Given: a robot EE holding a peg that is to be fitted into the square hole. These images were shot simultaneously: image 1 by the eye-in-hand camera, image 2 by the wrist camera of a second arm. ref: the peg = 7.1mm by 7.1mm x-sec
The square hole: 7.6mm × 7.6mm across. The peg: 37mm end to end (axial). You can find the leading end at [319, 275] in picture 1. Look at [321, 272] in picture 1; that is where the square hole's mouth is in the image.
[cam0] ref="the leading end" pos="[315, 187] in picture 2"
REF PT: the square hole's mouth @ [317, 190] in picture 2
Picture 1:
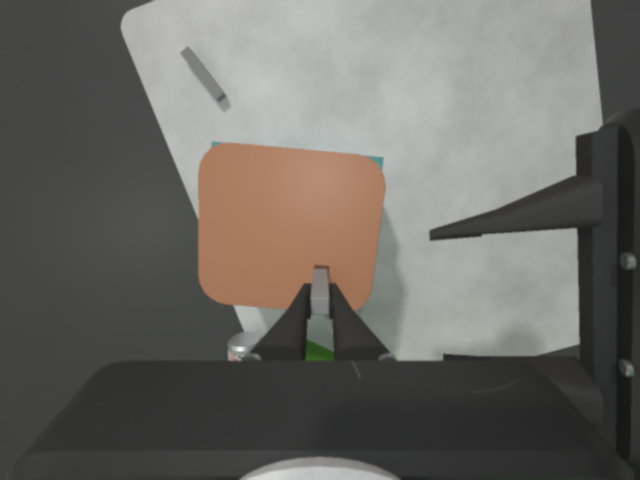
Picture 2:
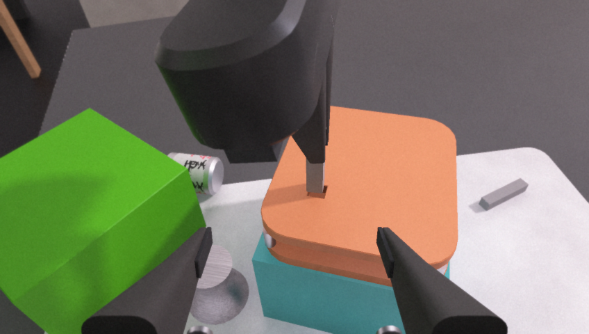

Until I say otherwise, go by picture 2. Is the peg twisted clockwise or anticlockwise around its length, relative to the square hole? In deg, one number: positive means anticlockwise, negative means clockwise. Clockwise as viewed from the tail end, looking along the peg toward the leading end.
5

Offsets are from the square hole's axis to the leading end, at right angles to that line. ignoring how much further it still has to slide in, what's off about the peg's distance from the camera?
it's too far

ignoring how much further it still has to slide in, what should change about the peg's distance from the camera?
make it closer
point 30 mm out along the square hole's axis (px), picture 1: [321, 296]
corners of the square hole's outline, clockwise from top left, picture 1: [314, 265], [329, 266], [327, 280], [313, 279]
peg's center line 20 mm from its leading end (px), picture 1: [319, 290]
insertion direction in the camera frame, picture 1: [0.00, -0.21, 0.98]
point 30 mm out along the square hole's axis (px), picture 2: [317, 140]
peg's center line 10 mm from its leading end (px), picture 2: [315, 171]
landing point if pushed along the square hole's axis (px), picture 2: [315, 189]
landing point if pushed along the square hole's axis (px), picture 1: [319, 274]

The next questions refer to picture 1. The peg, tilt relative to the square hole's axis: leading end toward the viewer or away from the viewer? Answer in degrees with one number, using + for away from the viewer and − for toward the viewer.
0

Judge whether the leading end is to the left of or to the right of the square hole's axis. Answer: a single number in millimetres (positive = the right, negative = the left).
-1
